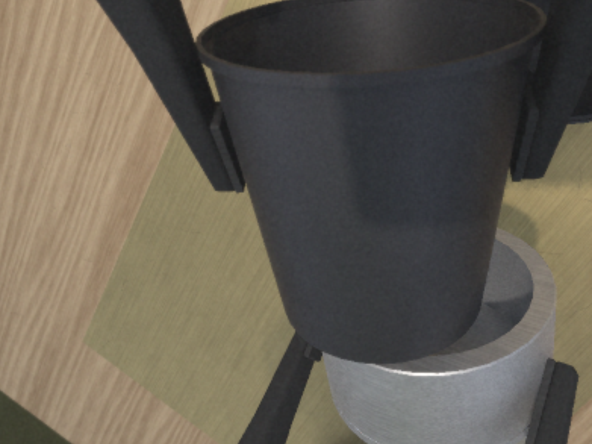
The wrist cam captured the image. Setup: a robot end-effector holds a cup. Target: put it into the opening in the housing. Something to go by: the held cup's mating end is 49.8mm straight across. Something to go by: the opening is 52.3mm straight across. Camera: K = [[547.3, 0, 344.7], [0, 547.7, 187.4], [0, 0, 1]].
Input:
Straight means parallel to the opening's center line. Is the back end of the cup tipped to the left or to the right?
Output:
right
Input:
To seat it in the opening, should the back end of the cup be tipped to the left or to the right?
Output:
left
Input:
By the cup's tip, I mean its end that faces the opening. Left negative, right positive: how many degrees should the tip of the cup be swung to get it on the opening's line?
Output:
3.9°
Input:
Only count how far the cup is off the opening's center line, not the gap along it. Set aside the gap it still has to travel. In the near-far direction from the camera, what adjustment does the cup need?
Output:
Move it farther from the camera.
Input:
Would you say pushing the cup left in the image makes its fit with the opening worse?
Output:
Yes
